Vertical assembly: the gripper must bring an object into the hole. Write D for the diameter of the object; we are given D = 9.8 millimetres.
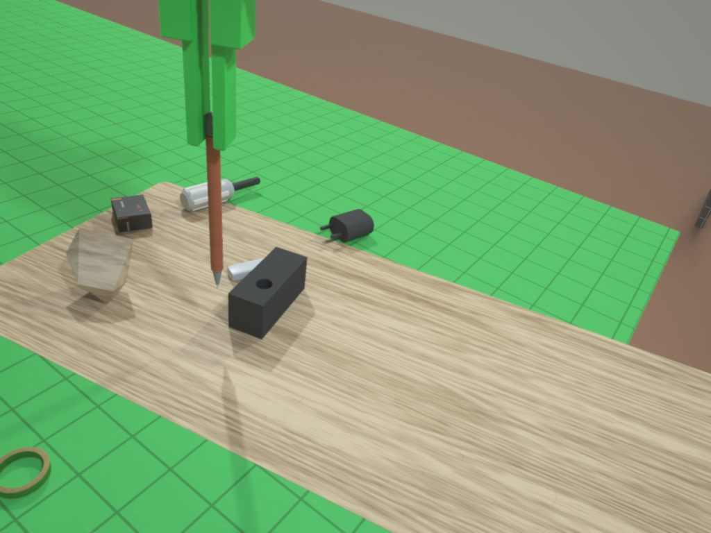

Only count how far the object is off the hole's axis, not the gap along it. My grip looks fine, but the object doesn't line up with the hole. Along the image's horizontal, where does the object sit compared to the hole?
To the left of it.
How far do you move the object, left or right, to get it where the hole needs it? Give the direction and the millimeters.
37.7 mm right
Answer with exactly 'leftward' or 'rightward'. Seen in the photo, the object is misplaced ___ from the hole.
leftward
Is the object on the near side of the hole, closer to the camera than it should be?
Yes
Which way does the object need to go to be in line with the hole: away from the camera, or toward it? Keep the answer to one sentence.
It needs to go away from the camera.
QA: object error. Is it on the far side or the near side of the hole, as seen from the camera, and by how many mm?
Near side, 15.4 mm
